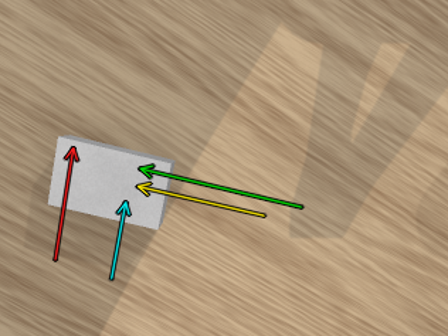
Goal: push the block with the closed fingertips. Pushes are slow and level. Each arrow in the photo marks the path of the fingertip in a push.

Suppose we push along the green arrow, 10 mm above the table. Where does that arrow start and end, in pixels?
From (301, 207) to (140, 168)

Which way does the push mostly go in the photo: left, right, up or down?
left

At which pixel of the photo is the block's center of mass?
(113, 181)

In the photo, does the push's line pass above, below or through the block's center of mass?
Above it

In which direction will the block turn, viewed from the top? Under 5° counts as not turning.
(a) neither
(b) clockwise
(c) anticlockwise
c
